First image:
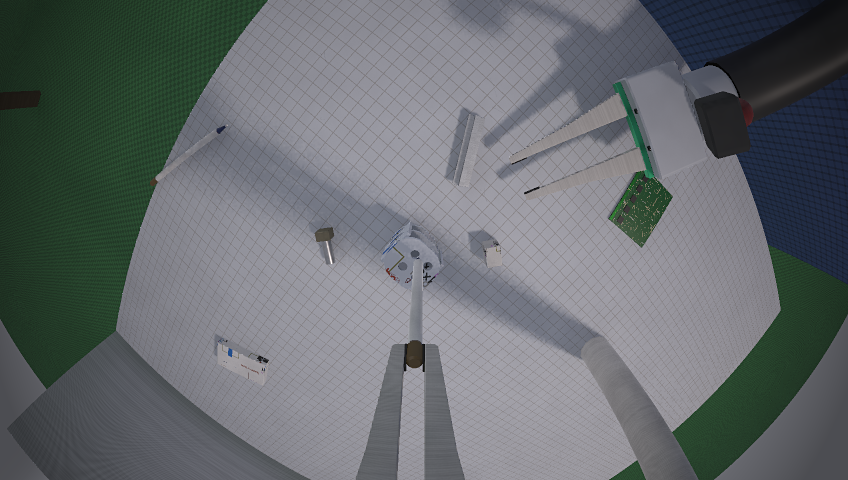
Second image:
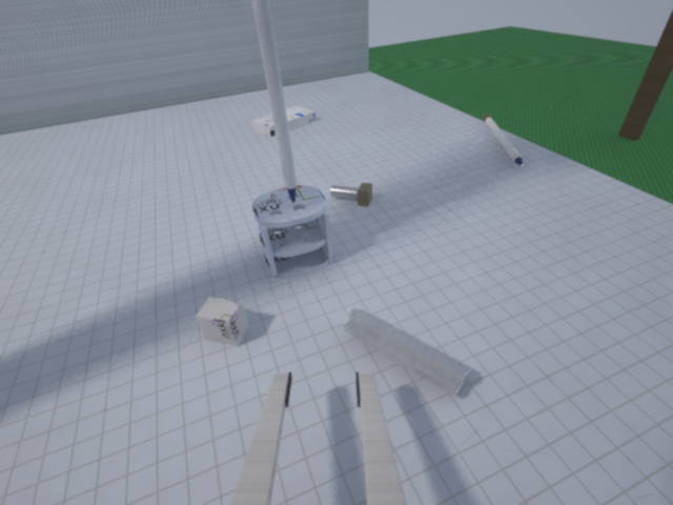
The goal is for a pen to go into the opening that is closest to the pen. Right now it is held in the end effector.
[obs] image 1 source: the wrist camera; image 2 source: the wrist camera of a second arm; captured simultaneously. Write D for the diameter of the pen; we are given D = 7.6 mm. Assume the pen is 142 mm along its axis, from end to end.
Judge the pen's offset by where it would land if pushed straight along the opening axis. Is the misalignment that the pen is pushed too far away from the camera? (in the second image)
No

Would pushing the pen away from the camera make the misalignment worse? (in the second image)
No

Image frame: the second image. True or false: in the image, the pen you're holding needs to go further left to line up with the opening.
False

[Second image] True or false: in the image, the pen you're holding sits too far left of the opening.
True

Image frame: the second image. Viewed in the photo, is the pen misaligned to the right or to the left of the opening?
Left
